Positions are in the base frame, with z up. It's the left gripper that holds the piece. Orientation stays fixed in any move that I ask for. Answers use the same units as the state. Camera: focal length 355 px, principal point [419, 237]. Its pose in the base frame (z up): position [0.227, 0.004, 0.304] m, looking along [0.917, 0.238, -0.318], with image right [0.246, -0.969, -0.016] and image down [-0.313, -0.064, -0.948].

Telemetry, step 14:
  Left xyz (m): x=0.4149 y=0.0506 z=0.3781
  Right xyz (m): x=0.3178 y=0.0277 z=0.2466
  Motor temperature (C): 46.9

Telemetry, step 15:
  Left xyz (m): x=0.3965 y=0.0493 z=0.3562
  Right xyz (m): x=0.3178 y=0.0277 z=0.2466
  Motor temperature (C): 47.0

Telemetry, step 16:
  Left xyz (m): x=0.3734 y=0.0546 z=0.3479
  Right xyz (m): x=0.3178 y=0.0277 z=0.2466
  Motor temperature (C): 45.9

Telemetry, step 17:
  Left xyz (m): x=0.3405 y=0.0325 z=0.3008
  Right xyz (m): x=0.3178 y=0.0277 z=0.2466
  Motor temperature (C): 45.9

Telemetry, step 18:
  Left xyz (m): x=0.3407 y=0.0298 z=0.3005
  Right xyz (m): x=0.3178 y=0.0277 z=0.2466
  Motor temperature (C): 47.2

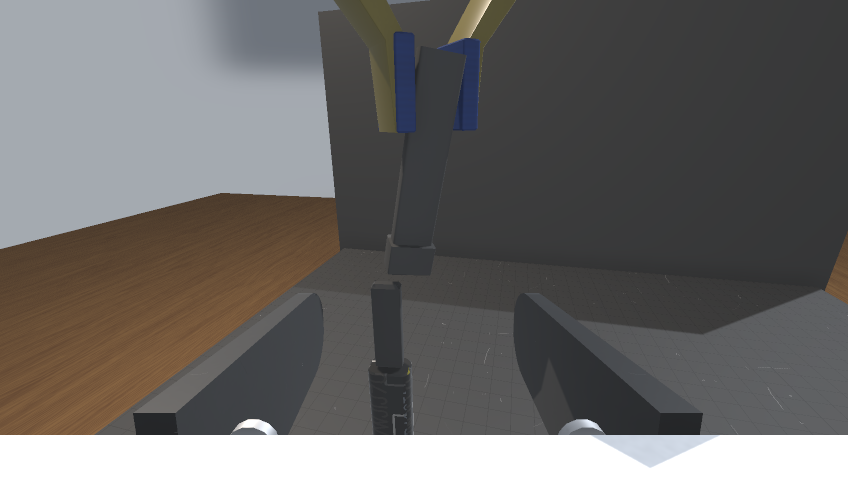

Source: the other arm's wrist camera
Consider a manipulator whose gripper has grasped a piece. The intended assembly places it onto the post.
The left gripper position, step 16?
x=0.3734 y=0.0546 z=0.3479

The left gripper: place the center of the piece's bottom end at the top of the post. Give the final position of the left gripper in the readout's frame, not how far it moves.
x=0.3330 y=0.0350 z=0.2980

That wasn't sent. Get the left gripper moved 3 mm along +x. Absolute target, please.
x=0.3437 y=0.0298 z=0.3005
